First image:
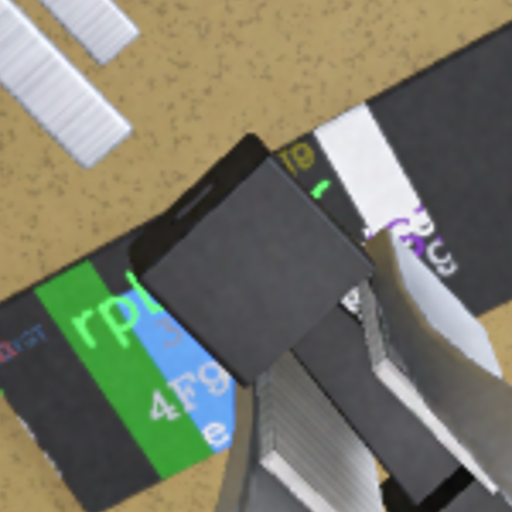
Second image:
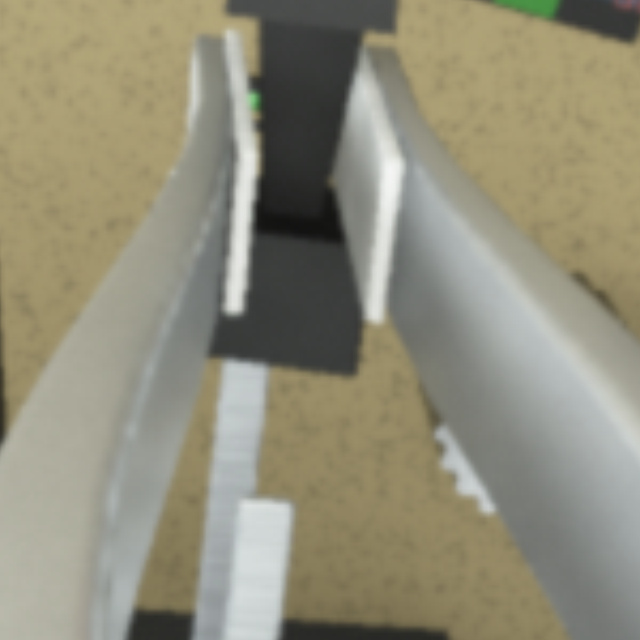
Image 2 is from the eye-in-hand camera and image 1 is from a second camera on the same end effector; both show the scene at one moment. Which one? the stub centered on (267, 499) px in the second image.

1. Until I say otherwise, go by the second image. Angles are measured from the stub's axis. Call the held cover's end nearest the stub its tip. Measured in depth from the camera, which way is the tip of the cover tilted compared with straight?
Away from the camera
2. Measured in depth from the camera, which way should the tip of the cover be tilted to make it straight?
Toward the camera
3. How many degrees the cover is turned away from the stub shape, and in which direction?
9.3° clockwise
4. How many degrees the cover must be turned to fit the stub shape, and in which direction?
9.3° counterclockwise
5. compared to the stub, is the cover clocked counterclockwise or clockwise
clockwise
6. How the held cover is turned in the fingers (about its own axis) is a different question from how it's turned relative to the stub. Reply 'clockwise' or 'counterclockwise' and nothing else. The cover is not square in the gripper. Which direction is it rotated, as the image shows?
clockwise
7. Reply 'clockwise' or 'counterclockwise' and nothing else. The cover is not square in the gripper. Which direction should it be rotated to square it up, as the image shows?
counterclockwise
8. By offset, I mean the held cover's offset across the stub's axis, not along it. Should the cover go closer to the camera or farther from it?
Closer
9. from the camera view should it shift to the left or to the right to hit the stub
to the right
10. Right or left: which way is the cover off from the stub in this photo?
It's off to the left.
